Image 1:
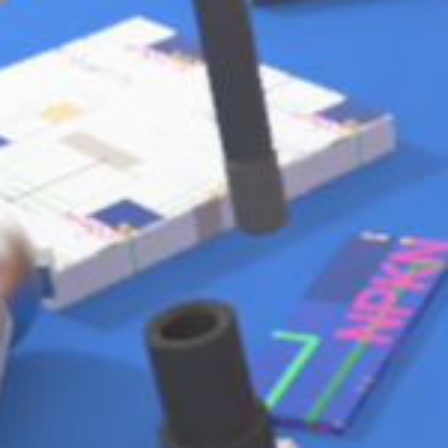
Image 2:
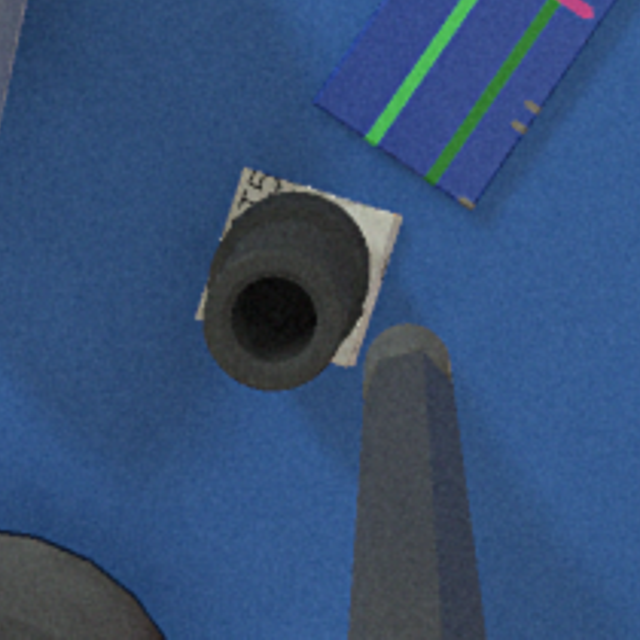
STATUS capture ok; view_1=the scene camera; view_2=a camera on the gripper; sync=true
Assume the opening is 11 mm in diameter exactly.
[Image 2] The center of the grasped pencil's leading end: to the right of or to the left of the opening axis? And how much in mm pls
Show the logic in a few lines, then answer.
Leading end at [407, 365], opening at [272, 321]
Gap along the axis ≈ 16.3 mm
Pushed straight in, it lands at [410, 334]
Its miss has a component of 137.4 px to the right
Scale that way ≈ 7.87 px/mm
Offset = 137.4 / 7.87 = 17.5 mm
So: 17.5 mm right
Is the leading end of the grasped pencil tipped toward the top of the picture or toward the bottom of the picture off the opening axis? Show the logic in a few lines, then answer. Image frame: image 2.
Leading end at [407, 365]
50 mm back along its center line: [410, 478]
If it were straight, that would be at [396, 492]
The difference has a component of 14.6 px toward the top of the picture
At about 10.64 px/mm, that's 14.6 / 10.64 = 1.4 mm
Its back end leans asin(1.4 / 50) = 2° that way, so its leading end points toward the bottom of the picture
So: down
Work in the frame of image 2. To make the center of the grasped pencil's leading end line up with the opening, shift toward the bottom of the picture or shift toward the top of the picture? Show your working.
Leading end at [407, 365], opening at [272, 321]
Gap along the axis ≈ 16.3 mm
Pushed straight in, it lands at [410, 334]
Its miss has a component of 13.2 px toward the bottom of the picture
Scale that way ≈ 7.87 px/mm
Offset = 13.2 / 7.87 = 1.7 mm
So: up
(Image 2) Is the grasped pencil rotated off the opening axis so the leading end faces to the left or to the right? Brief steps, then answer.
Leading end at [407, 365]
50 mm back along its center line: [410, 478]
If it were straight, that would be at [396, 492]
The difference has a component of 14.7 px to the right
At about 10.64 px/mm, that's 14.7 / 10.64 = 1.4 mm
Its back end leans asin(1.4 / 50) = 2° that way, so its leading end points to the left
So: left
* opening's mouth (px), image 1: [188, 321]
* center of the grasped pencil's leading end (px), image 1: [263, 225]
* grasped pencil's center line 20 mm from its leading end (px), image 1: [244, 127]
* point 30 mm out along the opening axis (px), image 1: [154, 181]
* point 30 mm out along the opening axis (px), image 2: [249, 379]
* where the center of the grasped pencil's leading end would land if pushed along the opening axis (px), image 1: [279, 301]
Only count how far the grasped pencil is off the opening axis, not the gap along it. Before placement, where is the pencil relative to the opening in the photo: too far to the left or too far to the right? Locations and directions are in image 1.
It's too far to the right.
